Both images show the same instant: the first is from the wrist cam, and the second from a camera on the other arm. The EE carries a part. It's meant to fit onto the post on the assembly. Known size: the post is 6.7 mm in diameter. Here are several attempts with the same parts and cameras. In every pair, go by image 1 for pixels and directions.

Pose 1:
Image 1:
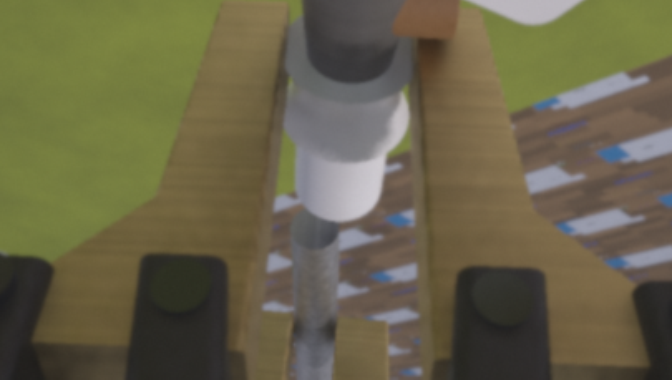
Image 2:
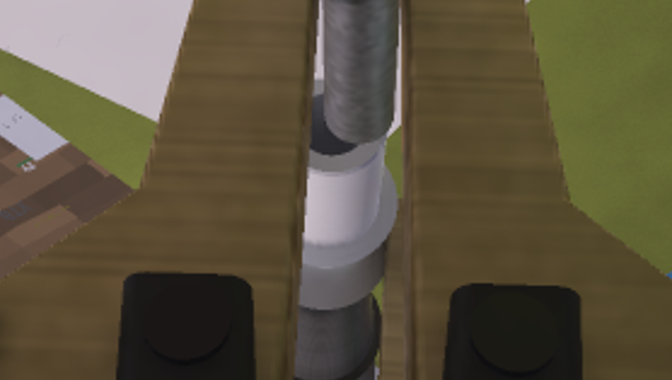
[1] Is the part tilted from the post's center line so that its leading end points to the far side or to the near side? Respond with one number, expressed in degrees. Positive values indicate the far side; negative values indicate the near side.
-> 1
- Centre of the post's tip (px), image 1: (315, 227)
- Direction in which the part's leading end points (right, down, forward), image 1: [-0.05, 0.74, 0.67]

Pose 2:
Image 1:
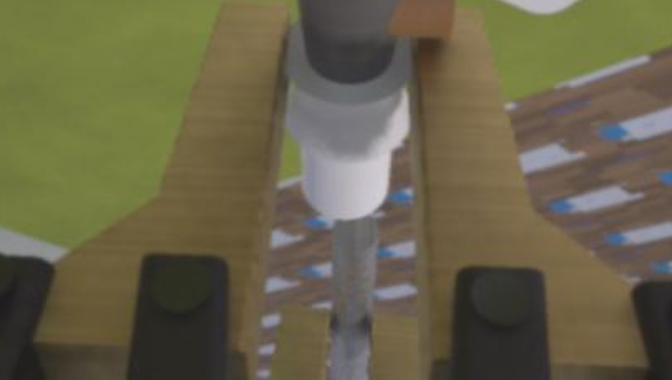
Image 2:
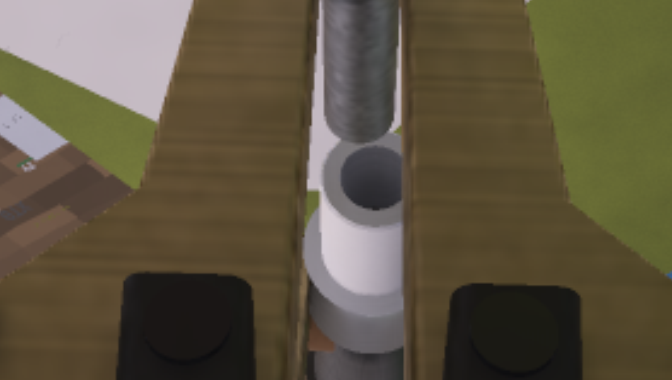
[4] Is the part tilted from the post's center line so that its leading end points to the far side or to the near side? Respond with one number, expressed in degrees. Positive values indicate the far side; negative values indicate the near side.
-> 0
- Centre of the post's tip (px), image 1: (355, 230)
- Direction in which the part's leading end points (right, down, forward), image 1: [-0.01, 0.73, 0.68]

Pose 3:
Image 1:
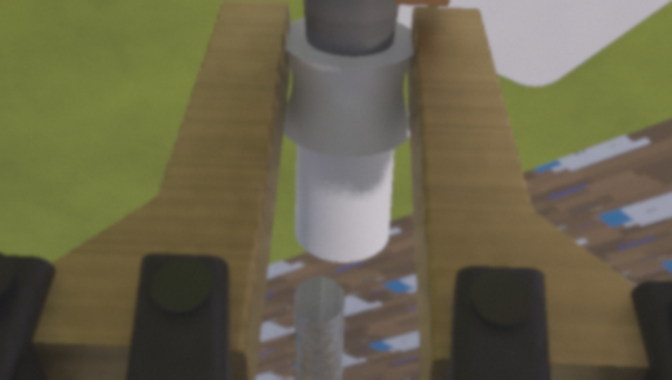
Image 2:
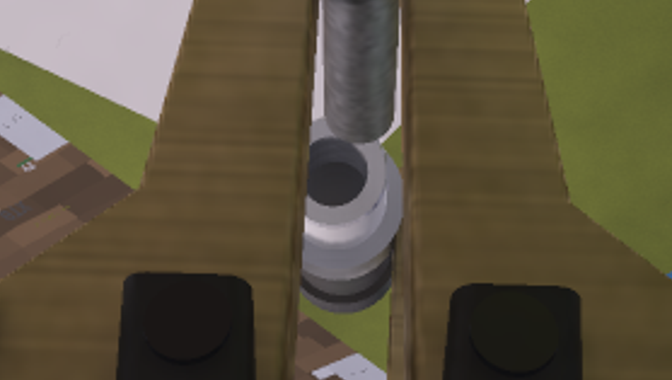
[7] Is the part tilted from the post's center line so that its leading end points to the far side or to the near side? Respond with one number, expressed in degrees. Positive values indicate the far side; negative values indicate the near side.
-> -18
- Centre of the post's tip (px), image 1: (319, 298)
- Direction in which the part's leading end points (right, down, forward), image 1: [-0.03, 0.94, 0.34]

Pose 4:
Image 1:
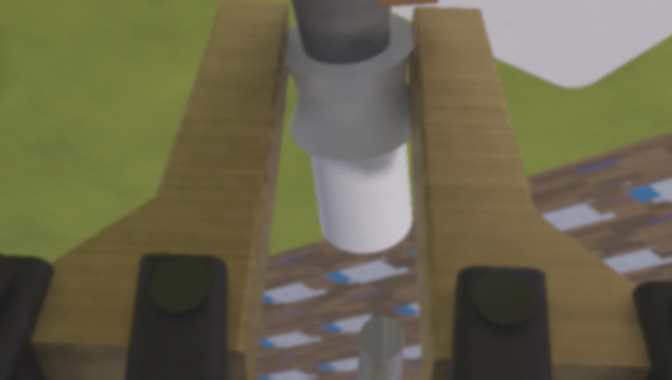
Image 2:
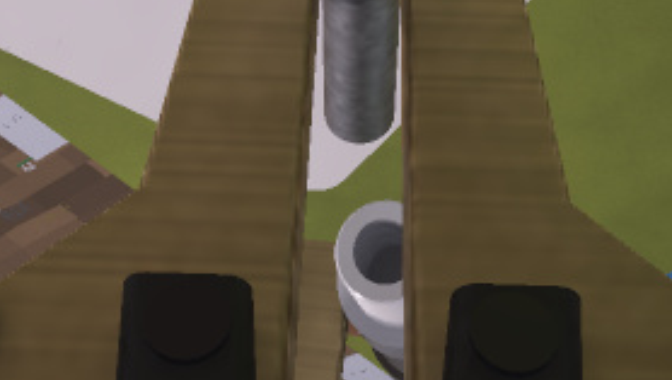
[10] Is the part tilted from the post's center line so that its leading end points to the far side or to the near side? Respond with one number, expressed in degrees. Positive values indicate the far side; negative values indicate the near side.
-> -14
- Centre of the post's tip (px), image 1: (382, 337)
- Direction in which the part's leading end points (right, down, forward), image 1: [0.10, 0.90, 0.43]

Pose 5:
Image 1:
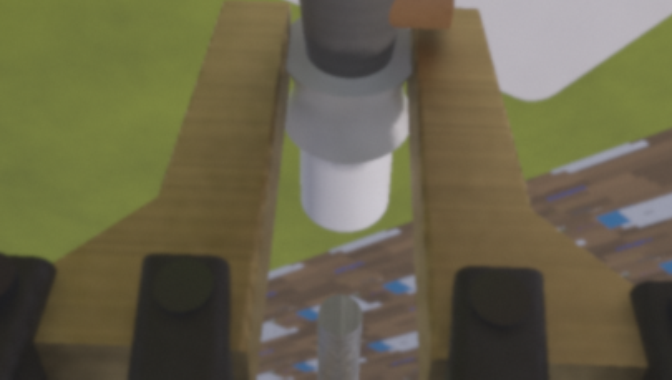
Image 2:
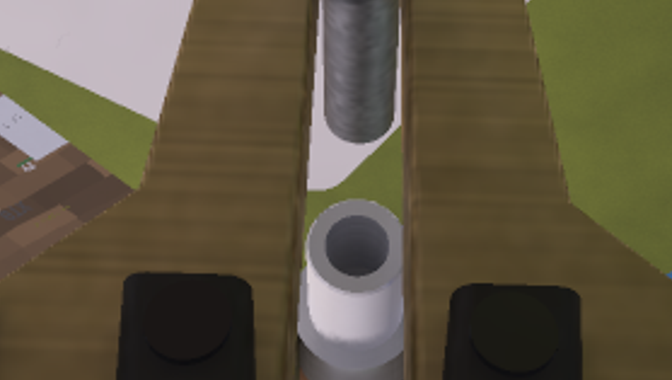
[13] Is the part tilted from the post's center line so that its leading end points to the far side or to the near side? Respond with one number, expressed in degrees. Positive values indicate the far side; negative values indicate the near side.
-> 0
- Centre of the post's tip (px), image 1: (340, 314)
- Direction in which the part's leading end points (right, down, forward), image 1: [-0.02, 0.79, 0.61]
